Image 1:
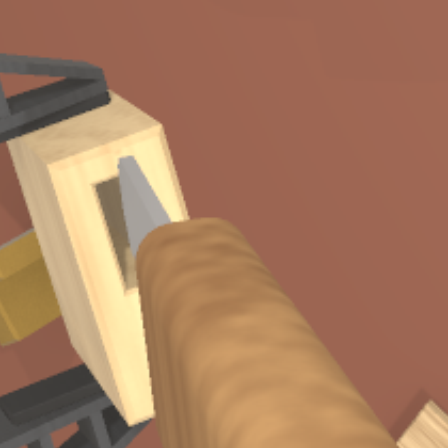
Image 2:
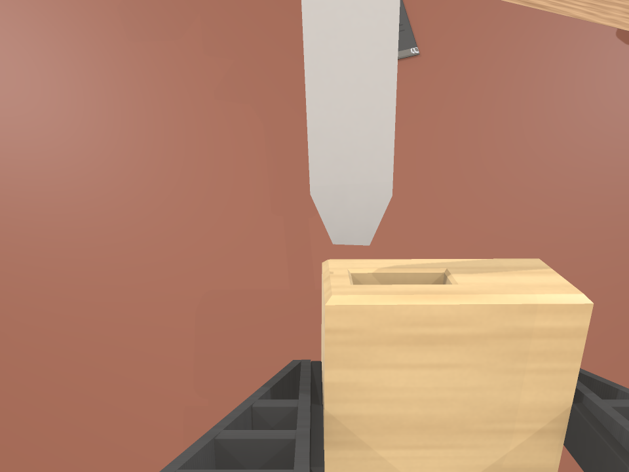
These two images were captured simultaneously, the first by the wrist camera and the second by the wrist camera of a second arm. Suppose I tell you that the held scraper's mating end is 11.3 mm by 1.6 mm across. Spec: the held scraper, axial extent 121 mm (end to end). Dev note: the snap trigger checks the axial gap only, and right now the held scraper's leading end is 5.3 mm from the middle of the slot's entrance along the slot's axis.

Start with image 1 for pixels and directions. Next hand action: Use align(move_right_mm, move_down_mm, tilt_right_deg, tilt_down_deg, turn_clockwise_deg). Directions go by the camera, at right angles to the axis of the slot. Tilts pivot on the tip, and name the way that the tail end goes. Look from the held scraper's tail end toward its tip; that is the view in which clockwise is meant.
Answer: align(2.5, 7.2, 8, 0, -9)
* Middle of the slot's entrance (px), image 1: (130, 232)
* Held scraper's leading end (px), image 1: (123, 187)
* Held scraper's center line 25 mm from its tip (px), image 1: (152, 243)
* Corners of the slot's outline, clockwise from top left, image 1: (95, 185), (132, 172), (164, 278), (128, 291)
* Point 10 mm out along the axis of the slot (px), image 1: (153, 254)
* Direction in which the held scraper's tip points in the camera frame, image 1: [-0.04, -0.21, 0.98]
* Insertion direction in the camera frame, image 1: [-0.19, -0.21, 0.96]
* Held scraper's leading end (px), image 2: (351, 243)
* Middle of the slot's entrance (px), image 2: (400, 276)
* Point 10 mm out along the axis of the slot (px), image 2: (404, 212)
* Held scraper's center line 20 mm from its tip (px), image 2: (350, 104)
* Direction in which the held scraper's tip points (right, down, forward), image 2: [0.04, 0.89, 0.45]
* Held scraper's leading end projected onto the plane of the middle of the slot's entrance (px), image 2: (350, 276)
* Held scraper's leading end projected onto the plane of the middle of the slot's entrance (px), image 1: (112, 177)
